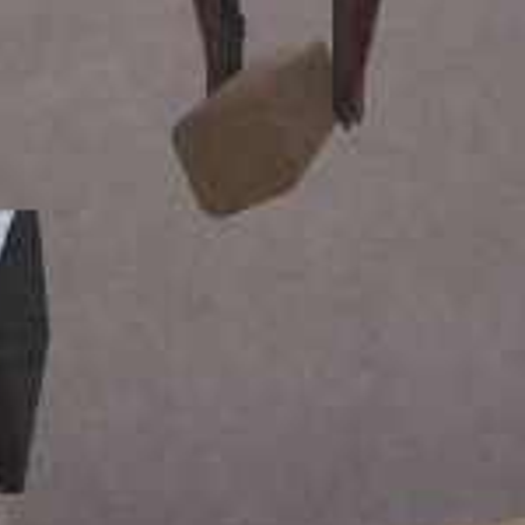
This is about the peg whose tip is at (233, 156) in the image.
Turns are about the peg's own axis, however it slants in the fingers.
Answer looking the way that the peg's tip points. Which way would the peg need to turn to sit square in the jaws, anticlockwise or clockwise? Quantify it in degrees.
anticlockwise, 20°

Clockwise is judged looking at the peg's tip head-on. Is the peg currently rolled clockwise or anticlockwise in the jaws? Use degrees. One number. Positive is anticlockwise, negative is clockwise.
20

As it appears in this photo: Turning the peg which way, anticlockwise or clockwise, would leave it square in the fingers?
clockwise

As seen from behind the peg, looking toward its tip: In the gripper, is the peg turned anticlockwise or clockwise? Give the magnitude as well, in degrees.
clockwise, 20°
